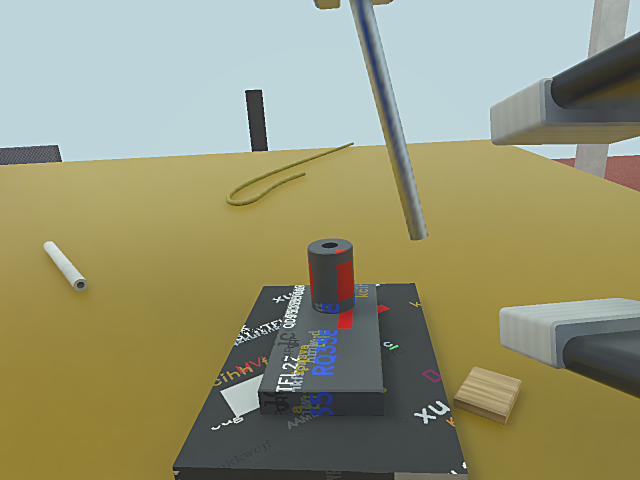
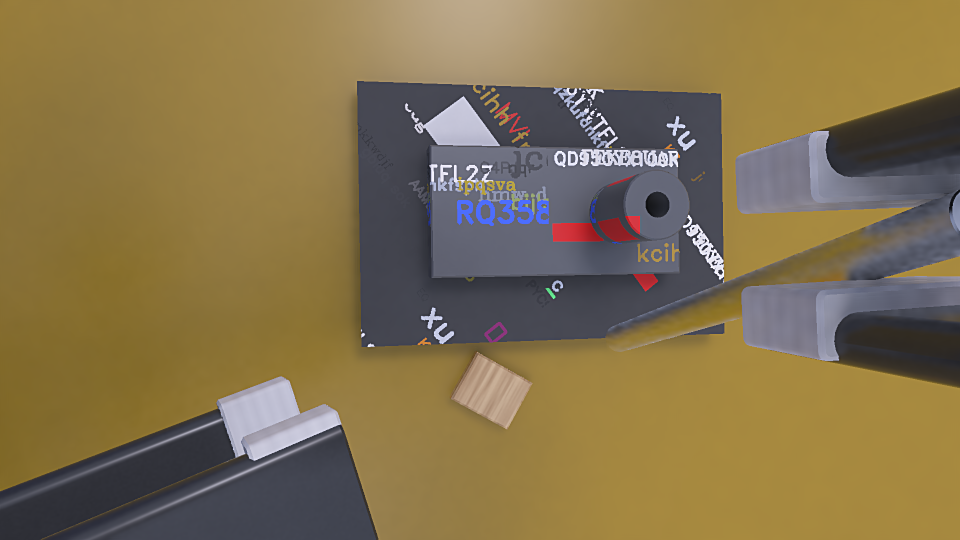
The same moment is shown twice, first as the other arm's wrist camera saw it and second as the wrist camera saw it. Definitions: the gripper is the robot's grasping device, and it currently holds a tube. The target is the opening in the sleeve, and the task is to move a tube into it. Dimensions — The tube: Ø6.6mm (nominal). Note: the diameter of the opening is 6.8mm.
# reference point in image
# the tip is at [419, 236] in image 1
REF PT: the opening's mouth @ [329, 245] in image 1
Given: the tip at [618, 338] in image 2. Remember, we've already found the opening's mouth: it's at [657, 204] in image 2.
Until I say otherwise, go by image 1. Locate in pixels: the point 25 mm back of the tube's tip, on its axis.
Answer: [402, 169]
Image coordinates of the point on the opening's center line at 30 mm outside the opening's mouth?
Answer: [325, 171]
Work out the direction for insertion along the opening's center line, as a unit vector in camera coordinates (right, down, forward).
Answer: [0.06, 0.95, 0.32]
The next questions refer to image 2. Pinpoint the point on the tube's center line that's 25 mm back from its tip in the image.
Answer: [664, 323]
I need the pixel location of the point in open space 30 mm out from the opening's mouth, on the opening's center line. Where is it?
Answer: [720, 190]
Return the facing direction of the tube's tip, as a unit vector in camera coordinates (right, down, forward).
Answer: [-0.18, 0.23, 0.96]
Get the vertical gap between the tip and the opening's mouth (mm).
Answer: 7.2 mm
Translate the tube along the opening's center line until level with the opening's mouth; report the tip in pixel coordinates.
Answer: [607, 335]
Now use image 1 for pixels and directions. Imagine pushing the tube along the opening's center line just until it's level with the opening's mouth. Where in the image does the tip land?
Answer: [419, 255]
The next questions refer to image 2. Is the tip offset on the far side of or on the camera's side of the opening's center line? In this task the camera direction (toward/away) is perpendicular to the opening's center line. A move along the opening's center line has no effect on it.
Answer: camera's side
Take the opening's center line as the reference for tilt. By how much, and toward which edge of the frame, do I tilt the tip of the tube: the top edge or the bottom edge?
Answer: 13° toward the top edge
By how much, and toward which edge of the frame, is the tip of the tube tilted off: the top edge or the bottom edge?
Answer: 13° toward the bottom edge
